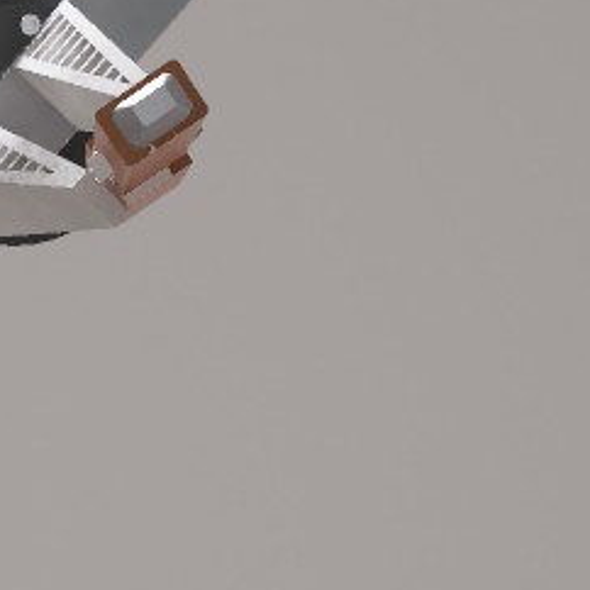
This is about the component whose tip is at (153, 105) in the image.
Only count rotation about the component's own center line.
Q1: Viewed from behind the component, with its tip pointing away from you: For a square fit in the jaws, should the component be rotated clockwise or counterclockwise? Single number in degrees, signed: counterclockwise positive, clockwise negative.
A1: -14
